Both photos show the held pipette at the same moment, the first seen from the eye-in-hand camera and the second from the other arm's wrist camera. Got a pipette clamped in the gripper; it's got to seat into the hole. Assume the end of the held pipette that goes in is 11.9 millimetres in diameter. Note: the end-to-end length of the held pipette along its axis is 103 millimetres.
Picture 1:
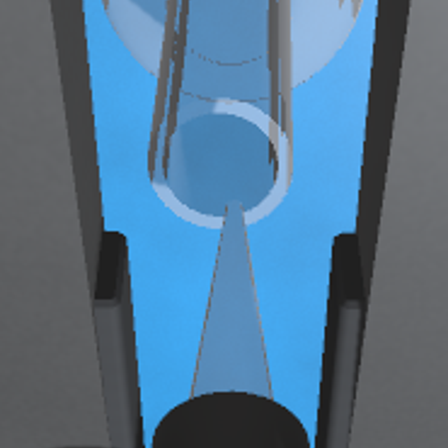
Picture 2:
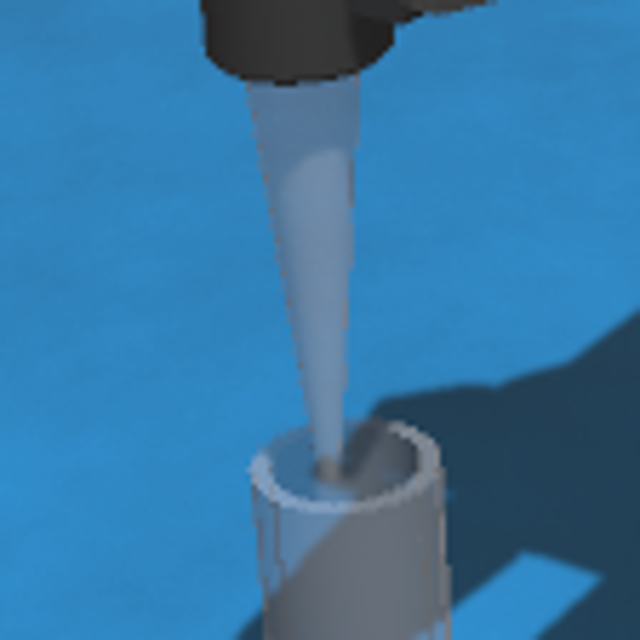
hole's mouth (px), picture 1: [220, 167]
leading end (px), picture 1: [234, 206]
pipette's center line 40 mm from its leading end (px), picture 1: [231, 393]
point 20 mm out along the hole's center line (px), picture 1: [215, 251]
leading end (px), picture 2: [329, 476]
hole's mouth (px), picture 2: [345, 464]
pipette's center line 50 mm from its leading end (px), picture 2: [299, 39]
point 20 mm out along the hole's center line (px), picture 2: [332, 301]
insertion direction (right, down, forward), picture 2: [0.09, 0.86, 0.50]
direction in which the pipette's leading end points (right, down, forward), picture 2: [0.08, 0.86, 0.51]
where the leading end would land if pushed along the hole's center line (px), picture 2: [330, 490]
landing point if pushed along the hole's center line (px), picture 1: [234, 199]

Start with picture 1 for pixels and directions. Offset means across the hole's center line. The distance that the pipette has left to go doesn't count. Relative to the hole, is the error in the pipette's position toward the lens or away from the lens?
Away from the lens

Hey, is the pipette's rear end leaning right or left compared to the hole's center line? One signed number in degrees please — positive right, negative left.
0.9

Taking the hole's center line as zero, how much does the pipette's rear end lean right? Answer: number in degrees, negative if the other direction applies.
0.9

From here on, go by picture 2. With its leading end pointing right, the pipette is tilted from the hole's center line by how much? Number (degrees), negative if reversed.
-0.8
